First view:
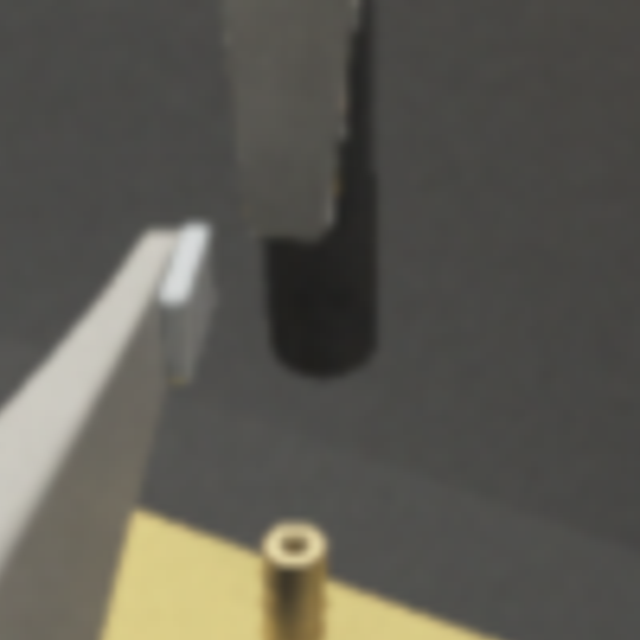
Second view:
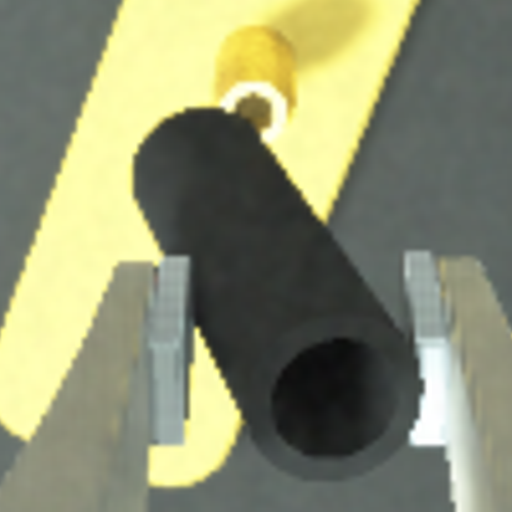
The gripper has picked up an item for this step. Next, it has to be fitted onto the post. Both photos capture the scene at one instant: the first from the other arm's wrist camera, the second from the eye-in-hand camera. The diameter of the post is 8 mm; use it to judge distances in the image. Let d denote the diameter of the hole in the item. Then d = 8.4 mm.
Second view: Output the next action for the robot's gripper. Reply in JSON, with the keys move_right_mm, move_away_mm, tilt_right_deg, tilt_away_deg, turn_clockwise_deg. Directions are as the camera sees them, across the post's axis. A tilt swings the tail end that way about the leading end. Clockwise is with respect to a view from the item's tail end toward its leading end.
{"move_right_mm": 4.2, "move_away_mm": 2.2, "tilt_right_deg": -13, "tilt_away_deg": 0, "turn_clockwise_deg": 0}
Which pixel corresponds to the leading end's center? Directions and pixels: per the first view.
(324, 339)
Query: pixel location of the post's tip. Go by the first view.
(294, 544)
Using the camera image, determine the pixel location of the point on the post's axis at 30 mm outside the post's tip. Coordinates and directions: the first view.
(296, 327)
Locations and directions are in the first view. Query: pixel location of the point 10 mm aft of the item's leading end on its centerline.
(320, 274)
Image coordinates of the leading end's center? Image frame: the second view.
(200, 173)
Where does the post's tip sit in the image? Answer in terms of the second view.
(253, 113)
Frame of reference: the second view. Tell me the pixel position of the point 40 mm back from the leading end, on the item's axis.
(317, 369)
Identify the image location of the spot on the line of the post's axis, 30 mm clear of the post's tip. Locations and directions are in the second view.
(248, 219)
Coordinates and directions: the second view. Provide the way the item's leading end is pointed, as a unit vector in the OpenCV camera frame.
[-0.21, -0.39, 0.89]
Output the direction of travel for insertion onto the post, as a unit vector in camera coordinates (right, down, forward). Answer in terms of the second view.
[0.01, -0.38, 0.92]
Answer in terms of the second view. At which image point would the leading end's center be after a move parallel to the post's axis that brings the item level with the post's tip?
(210, 87)
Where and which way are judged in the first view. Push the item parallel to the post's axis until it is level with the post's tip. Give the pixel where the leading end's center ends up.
(320, 523)
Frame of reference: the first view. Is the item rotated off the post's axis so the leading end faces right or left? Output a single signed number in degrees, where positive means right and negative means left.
3
